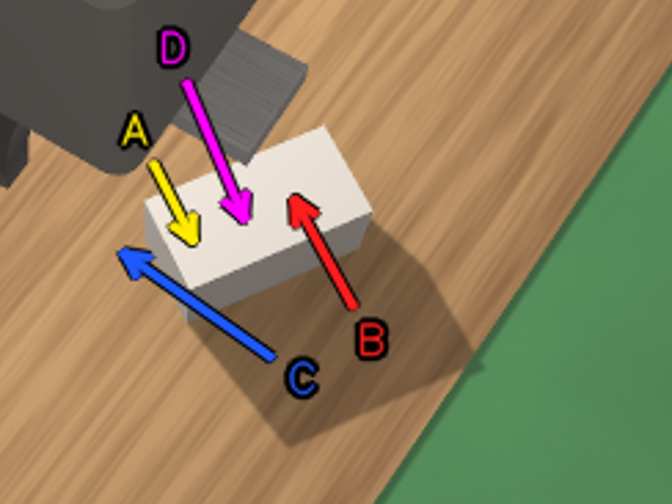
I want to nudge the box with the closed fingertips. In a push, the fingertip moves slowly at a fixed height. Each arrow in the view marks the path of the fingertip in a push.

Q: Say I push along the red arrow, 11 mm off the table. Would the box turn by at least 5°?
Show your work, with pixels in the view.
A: The push goes from (353, 305) to (294, 199).
In the view, it goes mostly up.
The center of mass is at (254, 225). Projected to the push's height, it's at (254, 230).
The push's line passes right of the center of mass.
Pushing up, right of the center of mass, turns it counterclockwise.
Answer: Yes.
